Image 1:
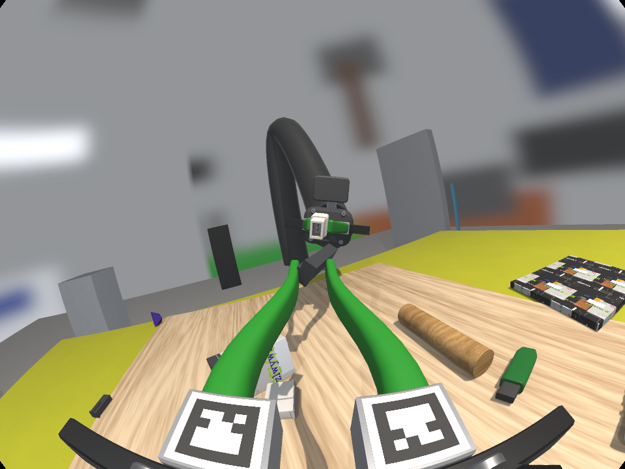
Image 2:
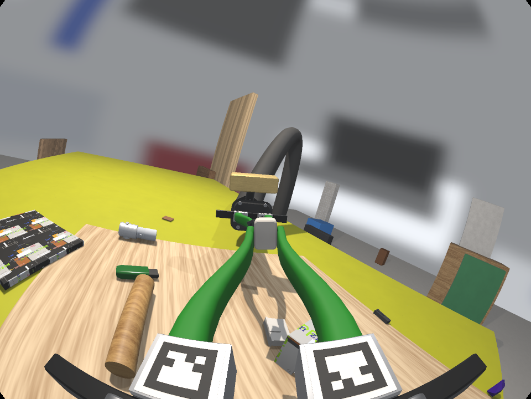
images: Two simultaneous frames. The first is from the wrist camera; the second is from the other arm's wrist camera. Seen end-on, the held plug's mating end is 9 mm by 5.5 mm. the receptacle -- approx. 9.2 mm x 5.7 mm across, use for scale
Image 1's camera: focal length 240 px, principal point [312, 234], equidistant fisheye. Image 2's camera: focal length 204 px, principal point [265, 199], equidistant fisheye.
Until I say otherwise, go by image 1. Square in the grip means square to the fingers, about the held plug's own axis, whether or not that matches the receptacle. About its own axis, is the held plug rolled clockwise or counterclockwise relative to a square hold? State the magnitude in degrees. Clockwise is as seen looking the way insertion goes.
Clockwise, 30°

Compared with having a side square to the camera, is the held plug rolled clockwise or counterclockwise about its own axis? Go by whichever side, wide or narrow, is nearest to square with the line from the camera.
Counterclockwise

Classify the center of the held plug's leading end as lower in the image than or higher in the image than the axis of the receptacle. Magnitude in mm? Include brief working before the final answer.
Tip at [329, 252], receptacle at [316, 230]
Gap along the axis ≈ 31.1 mm
Pushed straight in, it lands at [332, 238]
Its miss has a component of 8.3 px down in the image
Scale that way ≈ 1.53 px/mm
Offset = 8.3 / 1.53 = 5.4 mm
Answer: Lower, 5.4 mm

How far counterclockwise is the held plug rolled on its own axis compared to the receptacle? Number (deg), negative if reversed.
-25

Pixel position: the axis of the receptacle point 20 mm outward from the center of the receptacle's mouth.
[312, 237]

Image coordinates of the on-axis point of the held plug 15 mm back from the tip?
[318, 262]

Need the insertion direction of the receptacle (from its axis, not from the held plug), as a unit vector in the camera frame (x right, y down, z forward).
[0.13, -0.22, 0.97]

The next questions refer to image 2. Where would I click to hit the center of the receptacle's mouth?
[265, 227]

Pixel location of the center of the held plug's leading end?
[251, 226]

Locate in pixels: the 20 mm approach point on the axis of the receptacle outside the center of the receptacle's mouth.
[265, 222]

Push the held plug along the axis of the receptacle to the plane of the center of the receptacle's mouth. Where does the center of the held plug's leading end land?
[248, 234]

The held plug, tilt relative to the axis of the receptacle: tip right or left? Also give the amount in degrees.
Unclear from this view: somewhere between 23° left and 6° right. A closer look or another angle would help.
